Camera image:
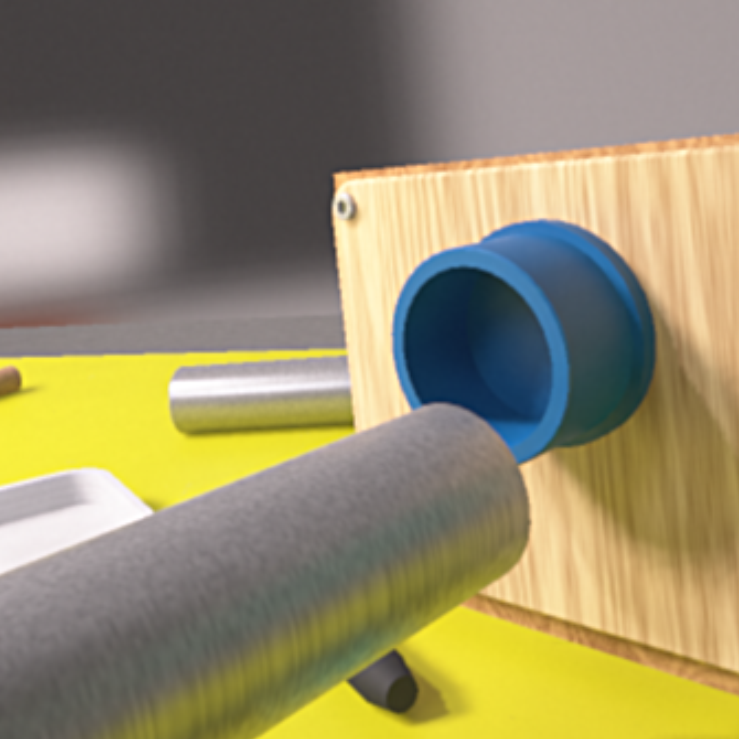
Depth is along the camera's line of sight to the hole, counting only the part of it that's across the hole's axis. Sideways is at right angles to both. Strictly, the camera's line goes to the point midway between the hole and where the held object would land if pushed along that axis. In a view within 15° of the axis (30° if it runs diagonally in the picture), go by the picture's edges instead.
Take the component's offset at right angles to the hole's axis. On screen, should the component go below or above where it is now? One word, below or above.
above
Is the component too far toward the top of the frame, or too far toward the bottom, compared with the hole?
Too far toward the bottom
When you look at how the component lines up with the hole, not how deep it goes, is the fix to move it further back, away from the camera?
Yes
